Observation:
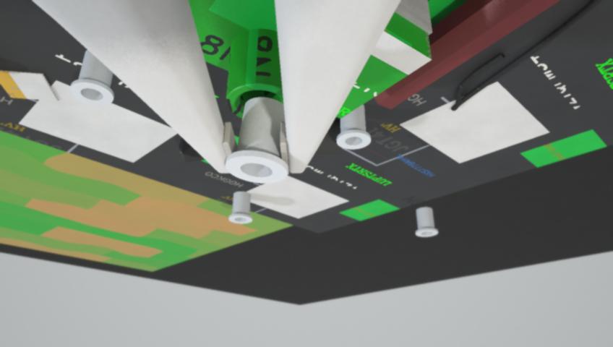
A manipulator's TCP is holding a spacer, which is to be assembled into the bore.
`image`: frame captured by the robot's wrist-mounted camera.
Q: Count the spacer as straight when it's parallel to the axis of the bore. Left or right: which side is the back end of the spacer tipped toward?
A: Left
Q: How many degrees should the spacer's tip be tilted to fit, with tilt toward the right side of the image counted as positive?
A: -6°
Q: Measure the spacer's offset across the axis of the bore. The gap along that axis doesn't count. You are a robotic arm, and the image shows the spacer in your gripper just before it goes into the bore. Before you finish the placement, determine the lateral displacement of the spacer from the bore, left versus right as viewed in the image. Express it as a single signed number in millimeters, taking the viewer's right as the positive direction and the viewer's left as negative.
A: +2 mm
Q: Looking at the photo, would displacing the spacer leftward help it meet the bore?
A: Yes
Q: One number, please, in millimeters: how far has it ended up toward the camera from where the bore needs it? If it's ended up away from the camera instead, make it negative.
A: +8 mm
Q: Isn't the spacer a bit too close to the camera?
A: Yes
